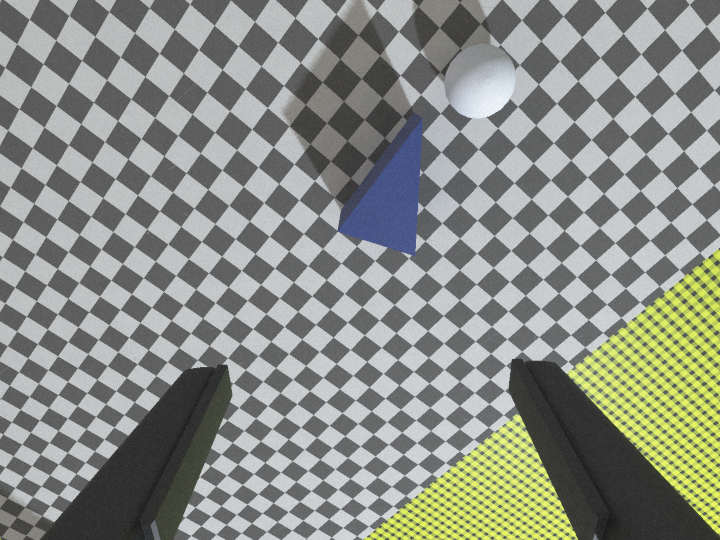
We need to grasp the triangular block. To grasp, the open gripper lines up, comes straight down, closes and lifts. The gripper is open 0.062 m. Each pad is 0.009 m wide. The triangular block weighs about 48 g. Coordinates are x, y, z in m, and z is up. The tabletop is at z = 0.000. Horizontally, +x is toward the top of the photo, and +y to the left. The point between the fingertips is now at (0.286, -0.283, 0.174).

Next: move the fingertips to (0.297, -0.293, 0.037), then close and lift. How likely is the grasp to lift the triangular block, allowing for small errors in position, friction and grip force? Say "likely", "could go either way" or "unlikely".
could go either way
